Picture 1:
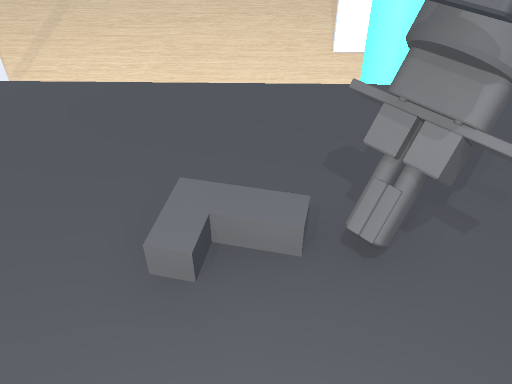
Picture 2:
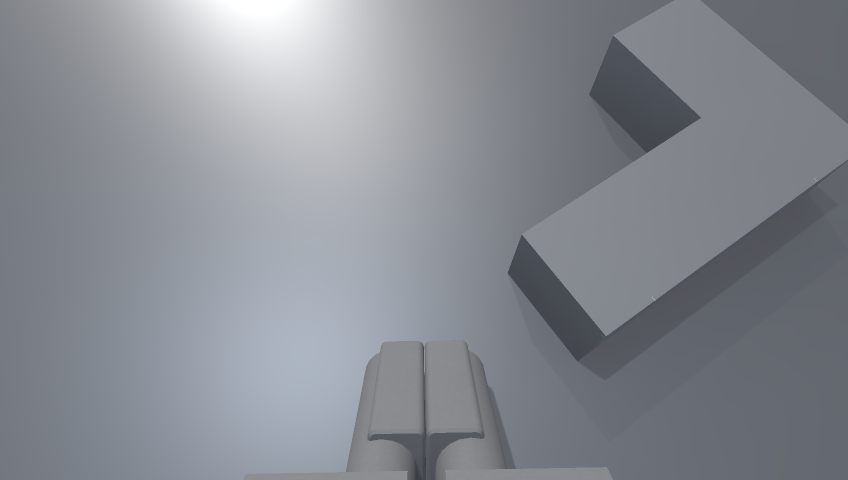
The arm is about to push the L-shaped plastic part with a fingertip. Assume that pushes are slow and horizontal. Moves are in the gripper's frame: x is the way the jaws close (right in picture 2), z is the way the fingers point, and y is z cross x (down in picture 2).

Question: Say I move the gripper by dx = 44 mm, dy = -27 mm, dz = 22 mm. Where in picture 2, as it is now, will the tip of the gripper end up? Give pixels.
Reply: (596, 243)

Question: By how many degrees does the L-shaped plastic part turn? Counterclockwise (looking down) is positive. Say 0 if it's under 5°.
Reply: 0
